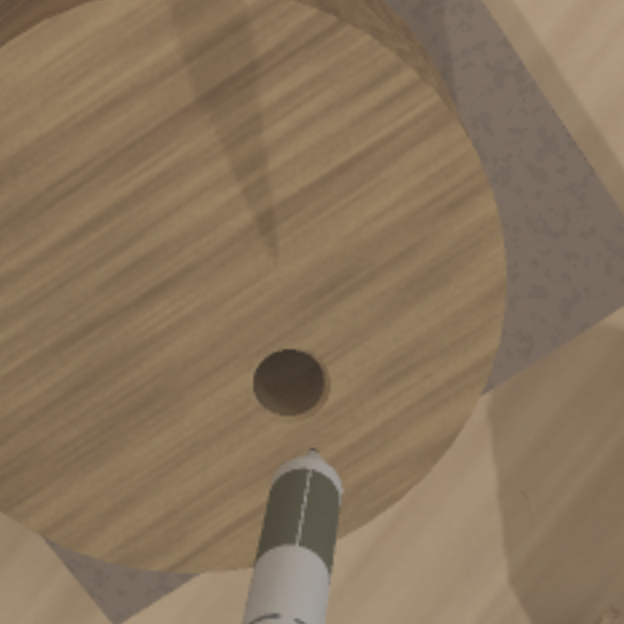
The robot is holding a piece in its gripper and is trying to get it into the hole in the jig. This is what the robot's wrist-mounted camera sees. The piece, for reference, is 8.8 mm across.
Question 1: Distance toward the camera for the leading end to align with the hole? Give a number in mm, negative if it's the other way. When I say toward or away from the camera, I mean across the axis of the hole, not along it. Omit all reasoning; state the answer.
4.8
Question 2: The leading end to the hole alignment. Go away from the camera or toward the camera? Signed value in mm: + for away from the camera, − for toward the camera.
-4.8
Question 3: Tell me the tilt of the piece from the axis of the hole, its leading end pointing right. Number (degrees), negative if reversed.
7
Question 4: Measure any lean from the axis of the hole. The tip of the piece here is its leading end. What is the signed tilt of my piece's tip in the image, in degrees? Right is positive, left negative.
7°
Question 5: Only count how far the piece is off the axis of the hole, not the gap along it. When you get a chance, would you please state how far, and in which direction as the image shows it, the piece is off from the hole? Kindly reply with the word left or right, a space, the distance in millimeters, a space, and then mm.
right 2.1 mm
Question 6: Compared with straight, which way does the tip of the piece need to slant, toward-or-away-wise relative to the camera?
Toward the camera
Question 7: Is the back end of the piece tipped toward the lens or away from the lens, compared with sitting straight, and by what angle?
Toward the lens, 2°
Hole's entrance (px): (289, 385)
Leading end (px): (313, 451)
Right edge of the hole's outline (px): (324, 380)
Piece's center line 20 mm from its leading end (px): (301, 518)
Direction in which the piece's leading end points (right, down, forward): [0.09, -0.29, 0.95]
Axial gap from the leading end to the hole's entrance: 11.1 mm
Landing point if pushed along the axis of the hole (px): (308, 416)
